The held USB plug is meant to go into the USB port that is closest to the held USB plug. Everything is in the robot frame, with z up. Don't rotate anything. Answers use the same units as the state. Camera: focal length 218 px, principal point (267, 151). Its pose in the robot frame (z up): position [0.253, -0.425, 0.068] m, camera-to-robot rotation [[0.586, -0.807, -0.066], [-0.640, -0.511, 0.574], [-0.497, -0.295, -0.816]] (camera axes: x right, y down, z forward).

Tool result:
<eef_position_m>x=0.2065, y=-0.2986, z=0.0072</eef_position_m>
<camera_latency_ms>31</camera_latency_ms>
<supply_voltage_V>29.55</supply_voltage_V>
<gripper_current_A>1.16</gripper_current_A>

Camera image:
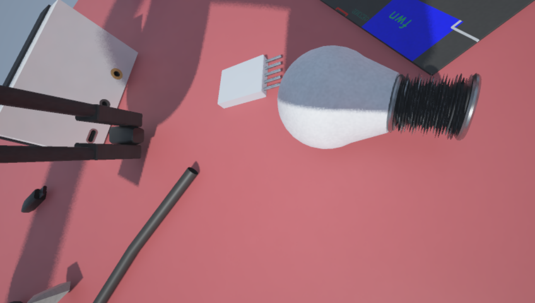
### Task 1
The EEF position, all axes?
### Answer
x=0.2065, y=-0.2986, z=0.0072
